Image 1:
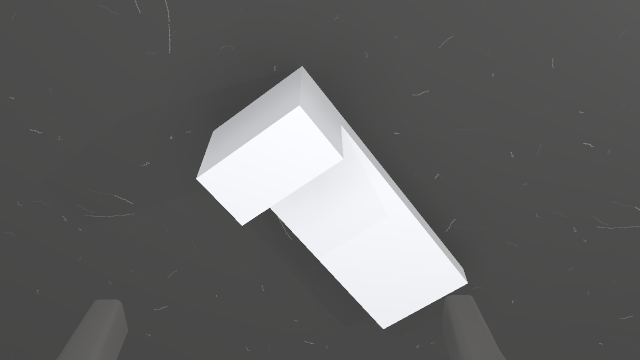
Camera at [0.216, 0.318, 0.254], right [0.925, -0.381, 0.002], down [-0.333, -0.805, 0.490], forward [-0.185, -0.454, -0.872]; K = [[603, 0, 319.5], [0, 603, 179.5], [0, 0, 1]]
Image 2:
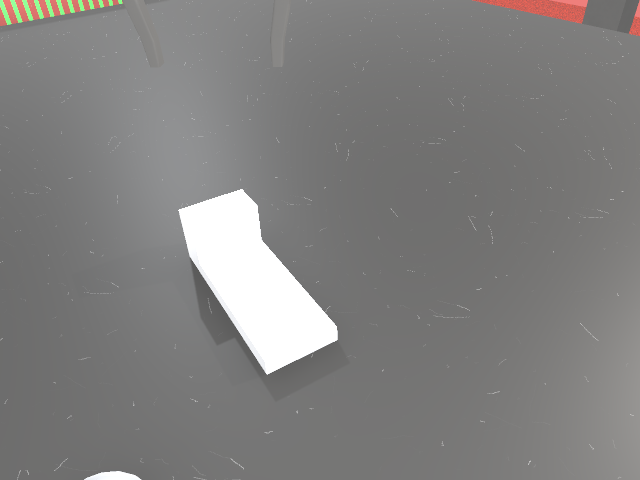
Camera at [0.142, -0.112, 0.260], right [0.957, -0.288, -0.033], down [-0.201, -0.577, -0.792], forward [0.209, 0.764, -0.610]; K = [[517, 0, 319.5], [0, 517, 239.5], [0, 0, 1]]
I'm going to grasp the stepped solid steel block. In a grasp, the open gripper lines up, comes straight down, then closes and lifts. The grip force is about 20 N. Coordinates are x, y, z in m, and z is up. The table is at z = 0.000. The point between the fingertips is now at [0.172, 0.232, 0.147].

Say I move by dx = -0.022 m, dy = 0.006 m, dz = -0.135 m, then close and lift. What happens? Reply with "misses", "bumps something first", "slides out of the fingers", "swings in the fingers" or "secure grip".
slides out of the fingers

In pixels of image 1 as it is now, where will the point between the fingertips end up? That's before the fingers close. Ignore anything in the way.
[247, 104]

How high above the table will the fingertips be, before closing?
0.012 m

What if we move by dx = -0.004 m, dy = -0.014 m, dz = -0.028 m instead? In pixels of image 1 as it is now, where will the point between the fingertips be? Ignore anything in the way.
[296, 284]

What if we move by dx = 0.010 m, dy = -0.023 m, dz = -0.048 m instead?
[348, 253]

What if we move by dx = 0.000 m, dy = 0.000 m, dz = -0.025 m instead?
[288, 251]
